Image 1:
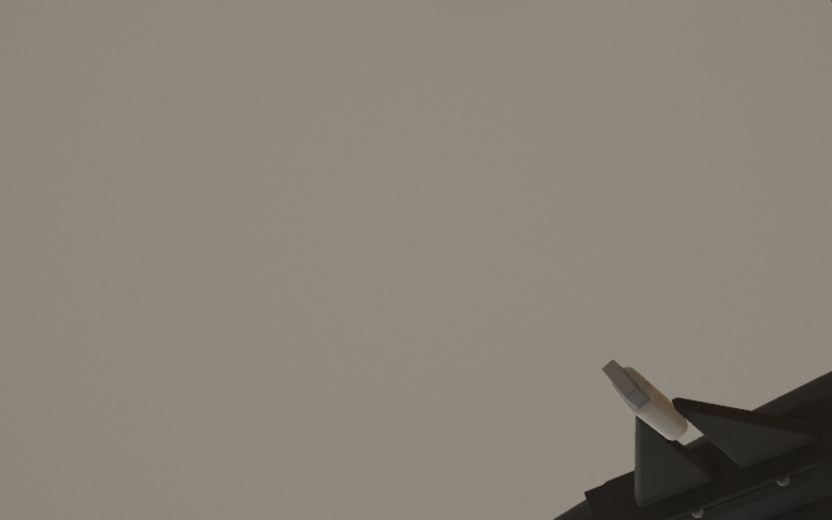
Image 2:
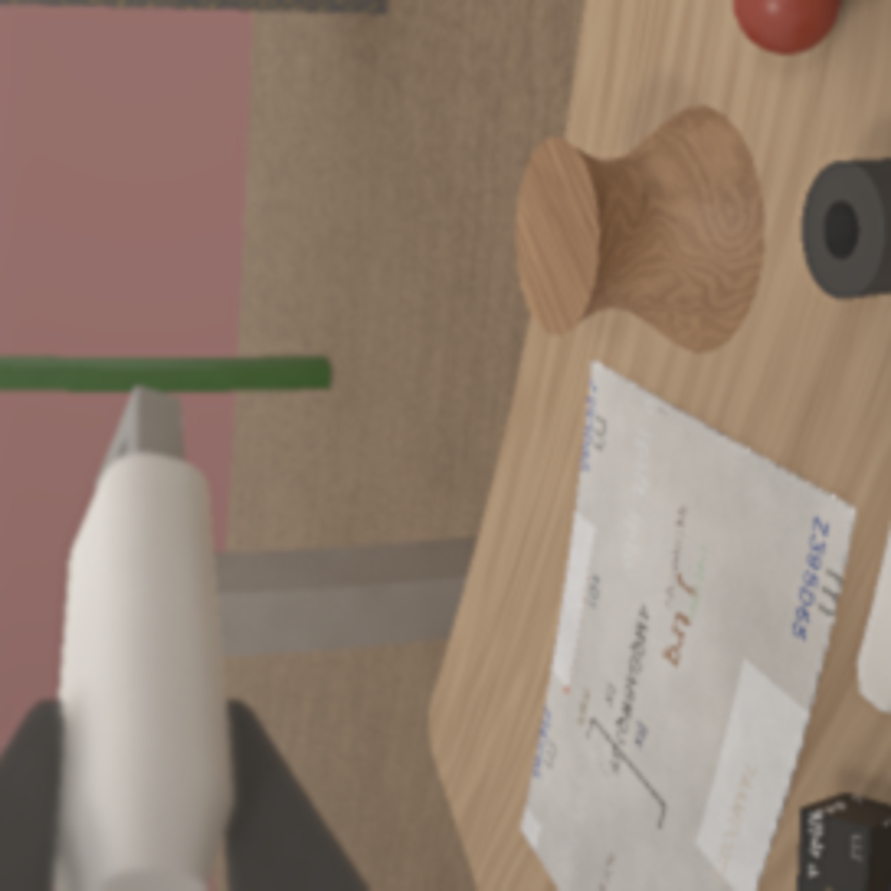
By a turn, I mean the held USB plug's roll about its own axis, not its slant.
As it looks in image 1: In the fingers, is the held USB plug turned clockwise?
no
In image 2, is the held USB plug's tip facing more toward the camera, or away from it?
away
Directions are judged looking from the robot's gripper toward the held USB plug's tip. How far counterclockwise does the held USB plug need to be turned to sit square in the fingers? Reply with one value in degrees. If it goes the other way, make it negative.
18
